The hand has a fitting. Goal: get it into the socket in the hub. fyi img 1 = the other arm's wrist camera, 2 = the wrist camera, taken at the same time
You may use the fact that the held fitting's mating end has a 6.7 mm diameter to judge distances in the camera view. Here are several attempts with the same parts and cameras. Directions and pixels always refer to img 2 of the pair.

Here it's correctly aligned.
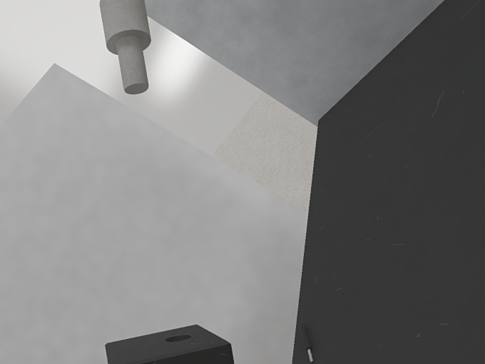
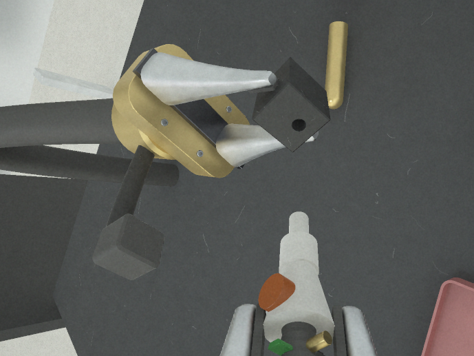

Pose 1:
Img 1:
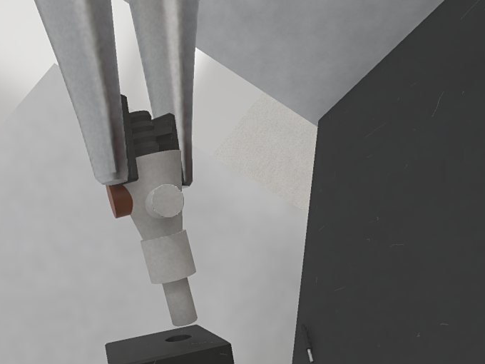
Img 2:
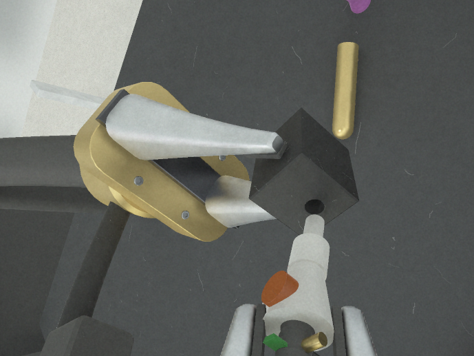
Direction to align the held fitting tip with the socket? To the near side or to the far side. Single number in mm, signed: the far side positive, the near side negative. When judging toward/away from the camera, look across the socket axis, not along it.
-2.9

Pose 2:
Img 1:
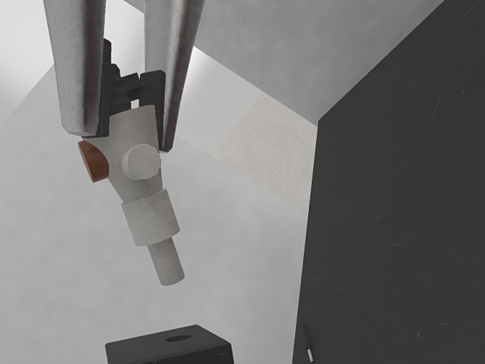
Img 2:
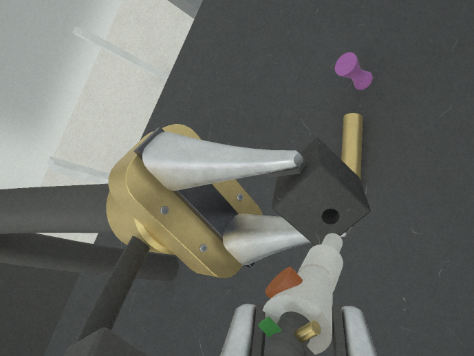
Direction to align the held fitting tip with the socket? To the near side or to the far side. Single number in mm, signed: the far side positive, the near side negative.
-1.3
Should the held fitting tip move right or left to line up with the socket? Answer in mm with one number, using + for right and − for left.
0.2

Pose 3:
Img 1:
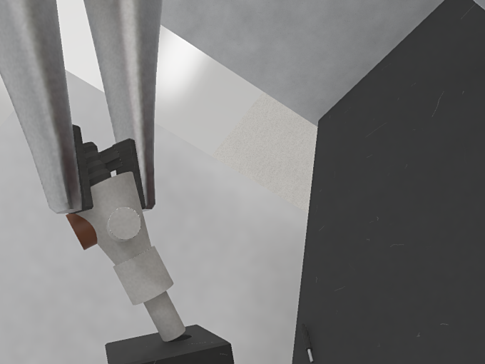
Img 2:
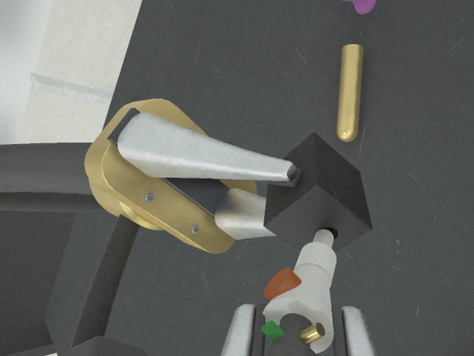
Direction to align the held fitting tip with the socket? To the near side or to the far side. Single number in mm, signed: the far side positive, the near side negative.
0.2
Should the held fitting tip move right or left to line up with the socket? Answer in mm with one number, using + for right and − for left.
1.4

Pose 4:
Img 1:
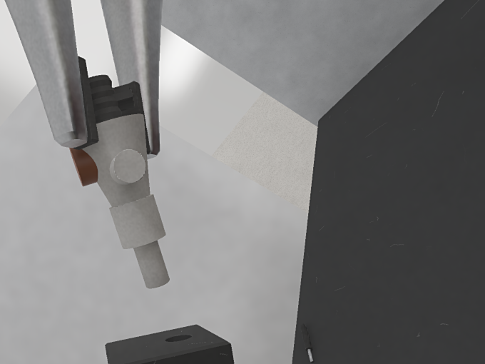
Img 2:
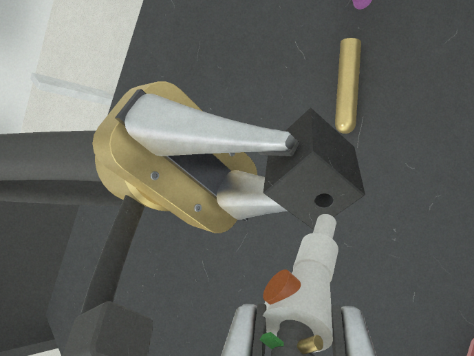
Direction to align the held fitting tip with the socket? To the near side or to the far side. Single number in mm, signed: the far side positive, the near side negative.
3.5
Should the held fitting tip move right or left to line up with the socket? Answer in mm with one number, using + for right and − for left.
-0.4
